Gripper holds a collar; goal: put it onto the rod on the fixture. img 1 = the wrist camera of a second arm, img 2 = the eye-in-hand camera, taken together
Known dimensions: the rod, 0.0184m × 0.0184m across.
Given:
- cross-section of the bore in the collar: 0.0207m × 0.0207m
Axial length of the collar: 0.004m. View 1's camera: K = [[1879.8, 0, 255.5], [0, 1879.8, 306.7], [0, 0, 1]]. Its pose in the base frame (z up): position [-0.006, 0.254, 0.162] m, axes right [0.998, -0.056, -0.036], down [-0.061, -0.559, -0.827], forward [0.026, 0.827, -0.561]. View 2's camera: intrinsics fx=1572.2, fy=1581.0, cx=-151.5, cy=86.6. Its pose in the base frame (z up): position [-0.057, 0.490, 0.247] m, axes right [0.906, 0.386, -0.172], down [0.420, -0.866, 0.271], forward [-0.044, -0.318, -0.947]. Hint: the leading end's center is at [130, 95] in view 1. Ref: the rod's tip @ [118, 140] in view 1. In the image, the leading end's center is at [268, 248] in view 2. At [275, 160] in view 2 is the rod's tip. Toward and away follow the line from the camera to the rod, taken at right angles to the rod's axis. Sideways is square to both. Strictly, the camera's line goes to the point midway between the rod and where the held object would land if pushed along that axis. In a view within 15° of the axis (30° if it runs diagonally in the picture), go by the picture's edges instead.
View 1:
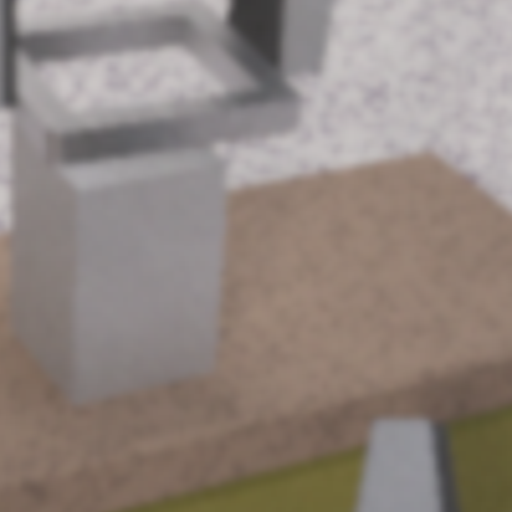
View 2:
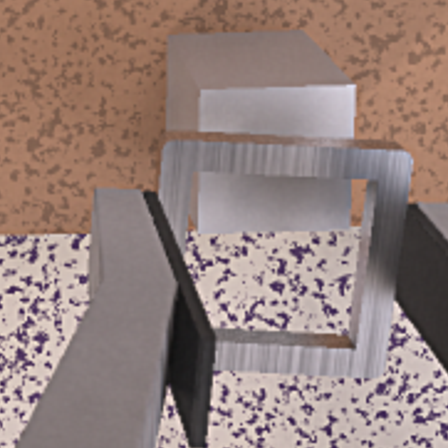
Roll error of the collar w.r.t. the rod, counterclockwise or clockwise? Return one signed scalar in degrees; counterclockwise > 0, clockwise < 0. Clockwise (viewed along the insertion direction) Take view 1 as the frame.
-4

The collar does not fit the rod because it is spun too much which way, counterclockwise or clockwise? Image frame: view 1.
clockwise

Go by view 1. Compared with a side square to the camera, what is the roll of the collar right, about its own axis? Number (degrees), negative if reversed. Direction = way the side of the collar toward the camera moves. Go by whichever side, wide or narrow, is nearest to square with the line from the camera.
22

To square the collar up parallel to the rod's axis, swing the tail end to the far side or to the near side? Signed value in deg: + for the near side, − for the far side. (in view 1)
0

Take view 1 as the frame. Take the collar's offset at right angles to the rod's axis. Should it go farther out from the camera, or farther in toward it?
Farther out from the camera, 8 mm.

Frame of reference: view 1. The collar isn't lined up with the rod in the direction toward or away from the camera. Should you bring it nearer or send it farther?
Farther

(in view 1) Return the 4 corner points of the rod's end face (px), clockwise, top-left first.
[10, 120], [155, 96], [229, 162], [77, 189]

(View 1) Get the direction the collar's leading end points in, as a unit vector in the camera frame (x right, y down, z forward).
[-0.06, 0.85, 0.52]

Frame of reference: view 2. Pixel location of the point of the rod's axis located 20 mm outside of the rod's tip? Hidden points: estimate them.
[314, 218]

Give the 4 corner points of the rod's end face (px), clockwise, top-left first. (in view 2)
[199, 89], [355, 84], [349, 230], [198, 234]

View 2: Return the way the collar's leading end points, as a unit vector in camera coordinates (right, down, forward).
[0.06, -0.27, 0.96]

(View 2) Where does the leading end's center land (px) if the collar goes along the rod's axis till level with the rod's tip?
[253, 220]

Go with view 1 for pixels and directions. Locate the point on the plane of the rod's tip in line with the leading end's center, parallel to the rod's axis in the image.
[127, 173]
